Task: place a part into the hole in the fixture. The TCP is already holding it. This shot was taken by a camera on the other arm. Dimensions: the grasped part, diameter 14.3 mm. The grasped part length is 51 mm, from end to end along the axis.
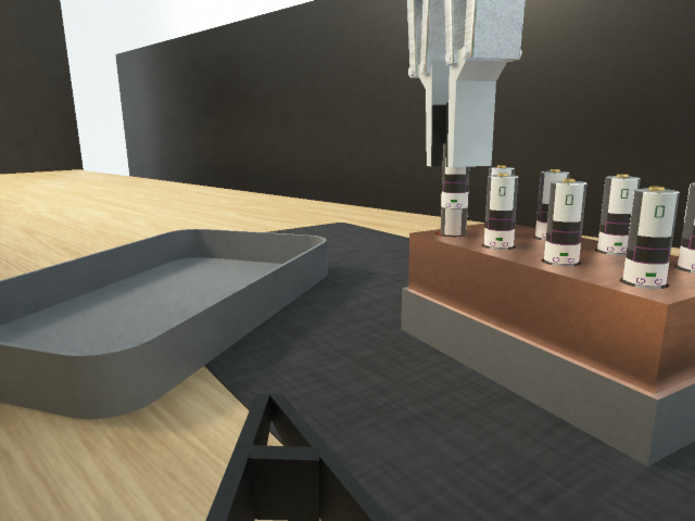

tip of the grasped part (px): x=453, y=234
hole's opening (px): x=449, y=233
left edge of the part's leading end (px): x=440, y=234
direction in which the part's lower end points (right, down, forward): [0.01, 0.97, 0.25]
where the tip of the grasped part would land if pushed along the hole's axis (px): x=453, y=234
